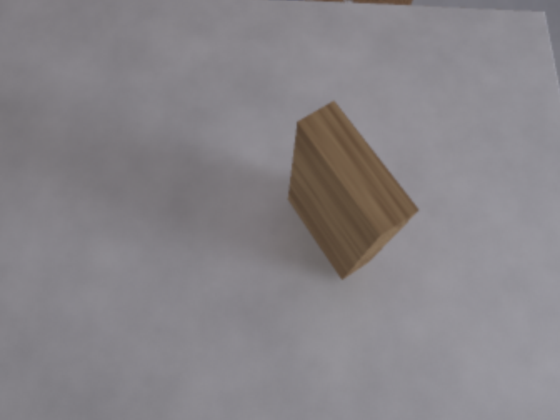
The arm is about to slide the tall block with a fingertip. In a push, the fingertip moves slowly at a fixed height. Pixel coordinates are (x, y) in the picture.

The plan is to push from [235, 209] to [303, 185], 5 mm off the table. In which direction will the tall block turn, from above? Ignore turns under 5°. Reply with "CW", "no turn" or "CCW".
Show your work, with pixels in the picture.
In the picture, it goes mostly right.
The center of mass is at [338, 203]. Projected to the push's height, it's at [327, 228].
The push's line passes above the center of mass.
Pushing right, above the center of mass, turns it clockwise.
Answer: CW
